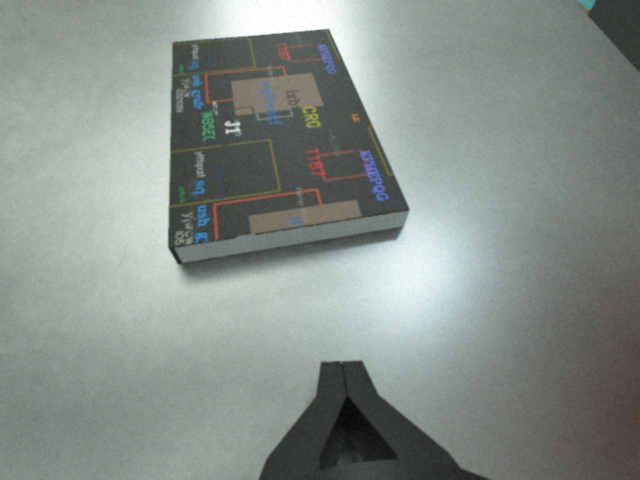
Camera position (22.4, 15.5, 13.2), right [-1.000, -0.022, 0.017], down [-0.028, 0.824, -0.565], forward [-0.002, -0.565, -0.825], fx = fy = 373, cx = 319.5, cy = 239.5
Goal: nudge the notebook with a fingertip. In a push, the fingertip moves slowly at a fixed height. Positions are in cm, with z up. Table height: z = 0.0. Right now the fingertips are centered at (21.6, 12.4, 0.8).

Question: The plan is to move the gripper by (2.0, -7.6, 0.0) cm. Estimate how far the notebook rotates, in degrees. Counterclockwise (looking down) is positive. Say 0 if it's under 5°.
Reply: 0
